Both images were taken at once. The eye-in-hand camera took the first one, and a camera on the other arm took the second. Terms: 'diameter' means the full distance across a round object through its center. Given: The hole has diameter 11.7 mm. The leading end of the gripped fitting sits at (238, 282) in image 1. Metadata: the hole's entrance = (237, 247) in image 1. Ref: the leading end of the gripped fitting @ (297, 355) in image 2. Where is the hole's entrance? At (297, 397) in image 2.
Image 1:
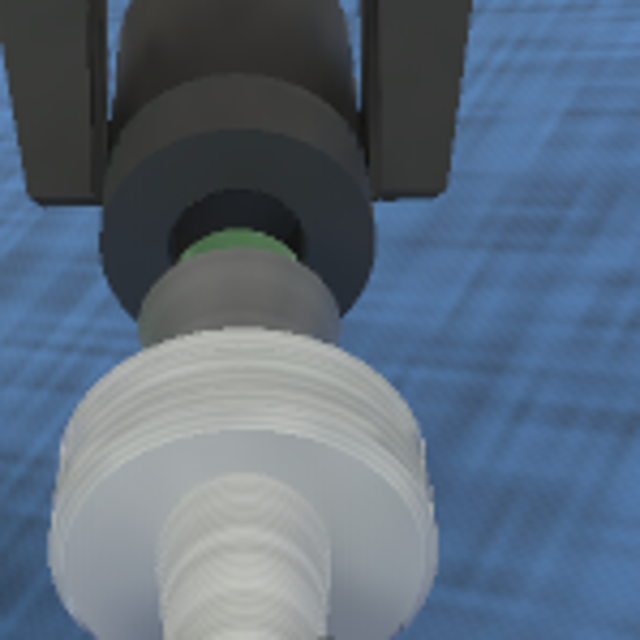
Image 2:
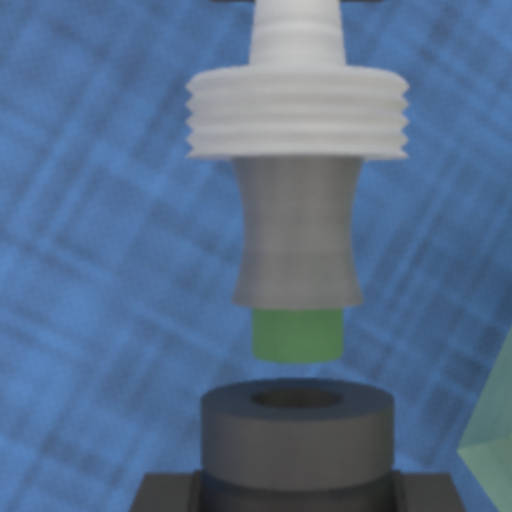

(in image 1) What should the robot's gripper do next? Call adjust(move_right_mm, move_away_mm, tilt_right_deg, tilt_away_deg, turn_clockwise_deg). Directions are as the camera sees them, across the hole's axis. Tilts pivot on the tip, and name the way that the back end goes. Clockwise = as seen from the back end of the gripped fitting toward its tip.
adjust(0.0, 0.0, 0, 0, 0)
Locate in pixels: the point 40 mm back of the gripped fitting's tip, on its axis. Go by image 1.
(244, 627)
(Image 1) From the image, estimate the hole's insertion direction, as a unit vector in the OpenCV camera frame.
[0.01, -0.55, 0.83]
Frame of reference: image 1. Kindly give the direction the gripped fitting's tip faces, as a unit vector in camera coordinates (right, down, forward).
[0.01, -0.55, 0.83]
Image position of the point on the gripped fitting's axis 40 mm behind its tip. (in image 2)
(297, 33)
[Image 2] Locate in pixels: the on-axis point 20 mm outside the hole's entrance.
(297, 239)
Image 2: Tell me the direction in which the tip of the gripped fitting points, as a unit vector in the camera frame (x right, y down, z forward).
[0.00, 1.00, 0.07]
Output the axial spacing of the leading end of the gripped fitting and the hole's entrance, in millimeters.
5.3 mm
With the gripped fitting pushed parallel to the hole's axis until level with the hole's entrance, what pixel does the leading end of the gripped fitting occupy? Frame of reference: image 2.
(297, 397)
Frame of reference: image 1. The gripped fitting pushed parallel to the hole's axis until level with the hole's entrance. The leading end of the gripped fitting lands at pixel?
(237, 247)
